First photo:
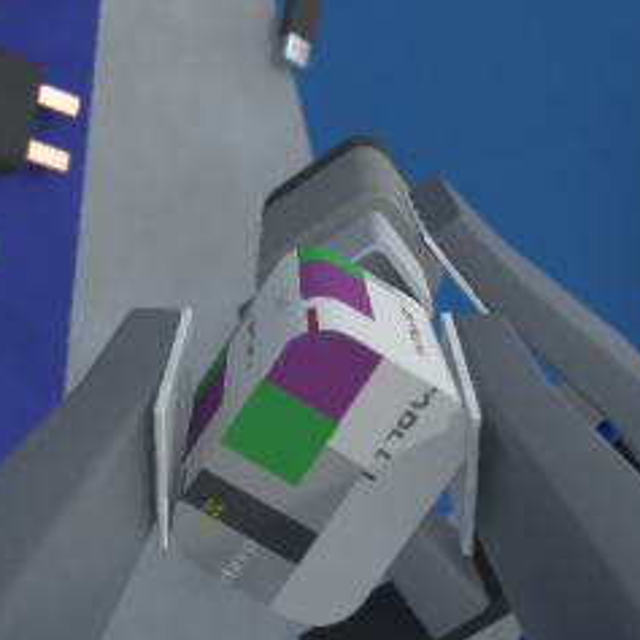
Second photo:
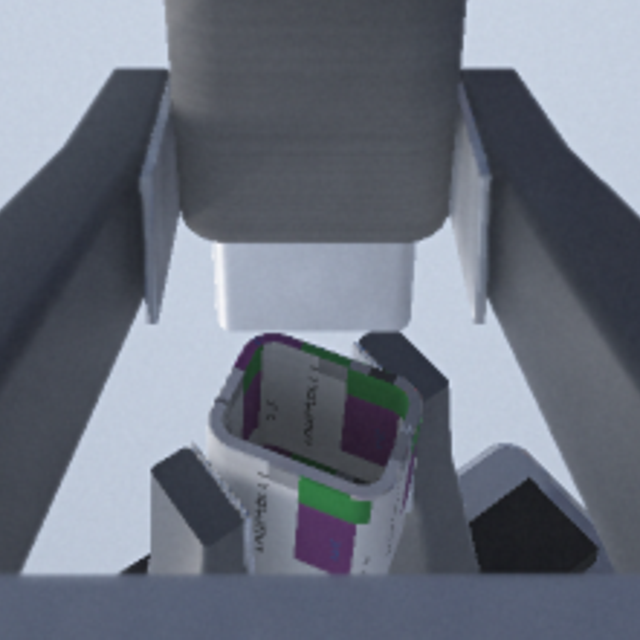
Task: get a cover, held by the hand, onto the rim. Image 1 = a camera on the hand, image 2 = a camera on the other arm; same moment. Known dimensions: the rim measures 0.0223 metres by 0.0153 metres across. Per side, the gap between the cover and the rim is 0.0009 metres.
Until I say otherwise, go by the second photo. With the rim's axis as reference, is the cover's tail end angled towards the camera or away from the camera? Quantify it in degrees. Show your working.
Leading end at [316, 410]
30 mm back along its center line: [305, 527]
If it were straight, that would be at [315, 531]
The difference has a component of 3.5 px away from the camera
At about 6.05 px/mm, that's 3.5 / 6.05 = 0.6 mm
Its tail end leans asin(0.6 / 30) = 1° that way, so its leading end points towards the camera
So: 1 degree away
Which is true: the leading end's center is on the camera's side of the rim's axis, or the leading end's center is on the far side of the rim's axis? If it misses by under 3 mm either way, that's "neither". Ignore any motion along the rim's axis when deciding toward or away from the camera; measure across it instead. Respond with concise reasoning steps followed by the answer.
The second photo: leading end at [316, 410], rim at [313, 279]
The first photo: leading end at [310, 368], rim at [351, 315]
Let g be the gap along the axis, d the offset away from the second photo's camera, and s the offset to the right in the second photo
s ≈ 0.4 mm
In the second photo it looks 18.0 mm out along the axis: 0.66 g - 0.75 d = 18.0
In the first photo it looks -5.6 mm across the axis (right is positive): -0.51 d - 0.86 s = -5.6
Solving: g = 39.0 mm, d = 10.3 mm
So: Far side
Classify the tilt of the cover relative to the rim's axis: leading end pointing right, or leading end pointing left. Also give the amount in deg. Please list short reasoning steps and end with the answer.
Leading end at [316, 410]
30 mm back along its center line: [305, 527]
If it were straight, that would be at [315, 531]
The difference has a component of 9.8 px left
At about 6.44 px/mm, that's 9.8 / 6.44 = 1.5 mm
Its tail end leans asin(1.5 / 30) = 3° that way, so its leading end points right
So: 3 degrees right
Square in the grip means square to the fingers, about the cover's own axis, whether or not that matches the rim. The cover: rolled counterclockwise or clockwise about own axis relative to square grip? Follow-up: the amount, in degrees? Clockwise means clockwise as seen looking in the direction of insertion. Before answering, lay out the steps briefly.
Across its leading end, its midline runs from [226, 376] to [410, 445]
Square in the fingers, that would run from [260, 342] to [378, 485]
So it's rolled about 32° clockwise
So: 32 degrees clockwise
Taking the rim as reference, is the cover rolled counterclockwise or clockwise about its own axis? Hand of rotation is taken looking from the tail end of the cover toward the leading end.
Counterclockwise
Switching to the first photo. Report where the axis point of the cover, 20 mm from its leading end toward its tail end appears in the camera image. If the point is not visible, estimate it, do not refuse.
[316, 437]
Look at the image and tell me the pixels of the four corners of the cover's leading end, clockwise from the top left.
[299, 229], [446, 319], [321, 500], [177, 417]
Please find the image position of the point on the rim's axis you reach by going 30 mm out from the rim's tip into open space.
[360, 398]
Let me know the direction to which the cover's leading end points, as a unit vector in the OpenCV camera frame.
[-0.01, -0.22, 0.98]
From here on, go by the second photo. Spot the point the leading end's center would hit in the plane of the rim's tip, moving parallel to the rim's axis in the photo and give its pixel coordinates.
[317, 215]
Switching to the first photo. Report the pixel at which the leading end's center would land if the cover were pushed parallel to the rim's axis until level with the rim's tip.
[310, 265]
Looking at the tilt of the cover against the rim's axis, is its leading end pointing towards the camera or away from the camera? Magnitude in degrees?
3 degrees away
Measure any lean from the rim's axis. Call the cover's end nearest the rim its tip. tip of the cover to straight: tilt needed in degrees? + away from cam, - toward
-3°
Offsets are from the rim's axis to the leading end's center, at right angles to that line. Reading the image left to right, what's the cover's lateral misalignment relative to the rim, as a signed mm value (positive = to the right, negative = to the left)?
-6.0 mm
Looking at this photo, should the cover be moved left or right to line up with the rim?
It should be moved right.
